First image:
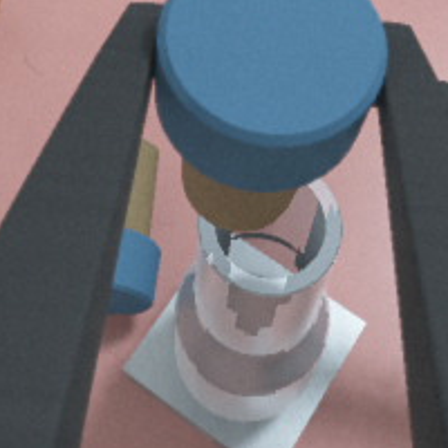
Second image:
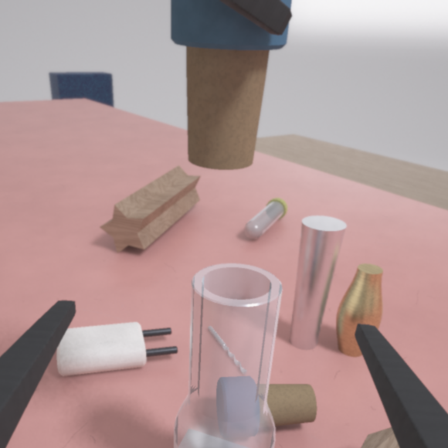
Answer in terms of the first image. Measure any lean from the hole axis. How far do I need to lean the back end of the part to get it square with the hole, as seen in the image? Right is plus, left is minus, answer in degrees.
-3.0°

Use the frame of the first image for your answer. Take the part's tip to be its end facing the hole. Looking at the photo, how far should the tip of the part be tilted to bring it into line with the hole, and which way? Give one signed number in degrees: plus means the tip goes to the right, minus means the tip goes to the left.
3.0°

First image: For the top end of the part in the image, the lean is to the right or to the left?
right

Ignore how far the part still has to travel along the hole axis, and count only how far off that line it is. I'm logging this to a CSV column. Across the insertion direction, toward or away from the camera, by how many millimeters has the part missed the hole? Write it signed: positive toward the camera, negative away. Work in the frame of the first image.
6.0

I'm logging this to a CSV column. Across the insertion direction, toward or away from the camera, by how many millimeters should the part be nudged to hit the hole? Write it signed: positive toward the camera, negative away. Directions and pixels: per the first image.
-6.0

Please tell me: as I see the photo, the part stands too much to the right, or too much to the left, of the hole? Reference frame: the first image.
Too much to the left

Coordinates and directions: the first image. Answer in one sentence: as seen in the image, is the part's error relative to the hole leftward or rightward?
Its error is leftward.
